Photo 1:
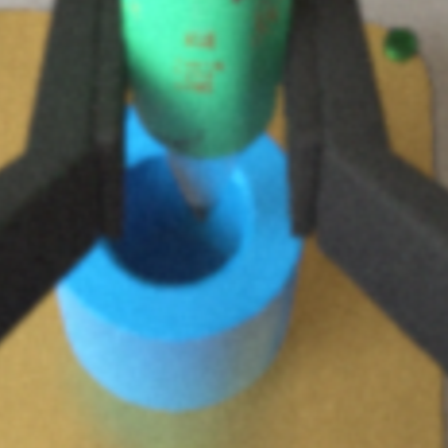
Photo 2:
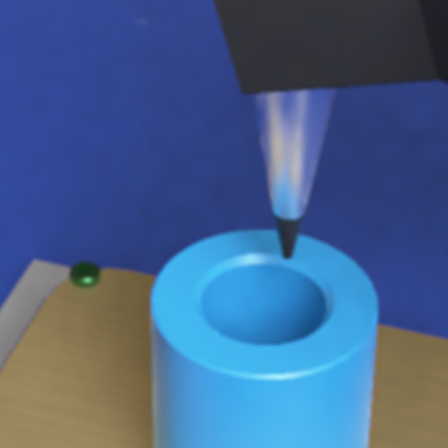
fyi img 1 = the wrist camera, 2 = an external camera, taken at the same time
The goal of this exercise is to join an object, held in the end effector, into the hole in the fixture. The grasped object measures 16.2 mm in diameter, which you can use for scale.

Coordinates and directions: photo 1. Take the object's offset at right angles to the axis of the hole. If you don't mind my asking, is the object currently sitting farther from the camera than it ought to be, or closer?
closer

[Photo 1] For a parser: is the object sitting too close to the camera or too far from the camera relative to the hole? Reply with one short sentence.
It is too close to the camera.

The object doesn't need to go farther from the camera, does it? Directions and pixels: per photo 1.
Yes, it does.

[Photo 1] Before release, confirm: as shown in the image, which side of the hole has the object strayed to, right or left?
Right

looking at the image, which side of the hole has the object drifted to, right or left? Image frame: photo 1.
right

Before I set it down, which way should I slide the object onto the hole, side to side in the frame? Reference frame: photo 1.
Left
